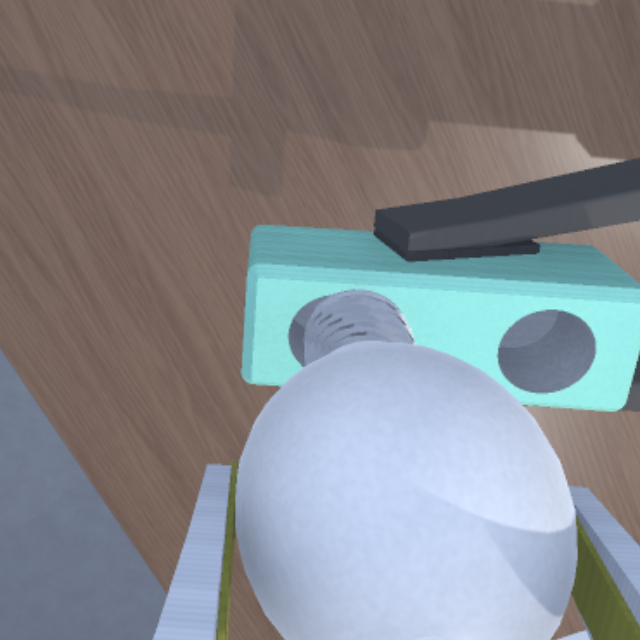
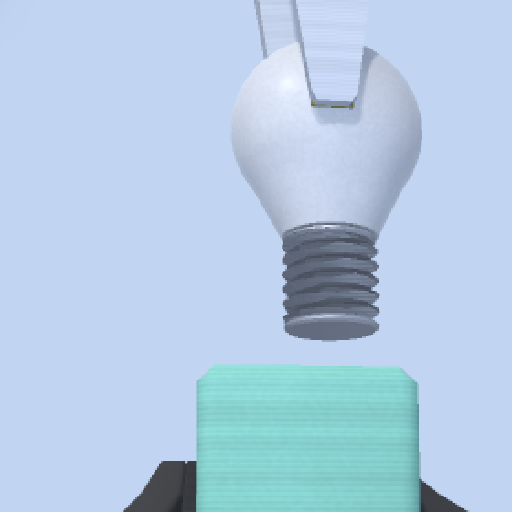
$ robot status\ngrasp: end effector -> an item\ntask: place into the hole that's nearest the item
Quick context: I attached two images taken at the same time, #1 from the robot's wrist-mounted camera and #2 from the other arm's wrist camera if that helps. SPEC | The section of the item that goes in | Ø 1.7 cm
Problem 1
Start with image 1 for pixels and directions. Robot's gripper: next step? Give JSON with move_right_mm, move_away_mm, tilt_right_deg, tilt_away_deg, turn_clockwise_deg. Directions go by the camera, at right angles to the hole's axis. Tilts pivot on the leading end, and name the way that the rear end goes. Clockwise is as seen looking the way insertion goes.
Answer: {"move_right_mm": -3.6, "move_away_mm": 9.1, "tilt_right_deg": 0, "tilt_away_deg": 0, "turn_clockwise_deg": 0}
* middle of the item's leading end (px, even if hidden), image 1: (355, 334)
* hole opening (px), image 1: (335, 337)
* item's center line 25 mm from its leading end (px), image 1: (378, 432)
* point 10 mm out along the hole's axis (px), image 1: (339, 365)
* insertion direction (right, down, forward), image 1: [0.07, -0.31, 0.95]
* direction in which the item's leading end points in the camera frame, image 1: [0.07, -0.31, 0.95]
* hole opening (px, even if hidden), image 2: (275, 426)
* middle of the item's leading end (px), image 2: (331, 331)
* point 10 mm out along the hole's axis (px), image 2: (274, 368)
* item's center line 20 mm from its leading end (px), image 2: (329, 221)
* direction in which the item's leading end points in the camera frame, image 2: [0.00, 1.00, -0.04]
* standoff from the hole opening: 16.5 mm
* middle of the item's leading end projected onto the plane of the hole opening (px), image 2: (332, 426)
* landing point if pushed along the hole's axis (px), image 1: (345, 290)
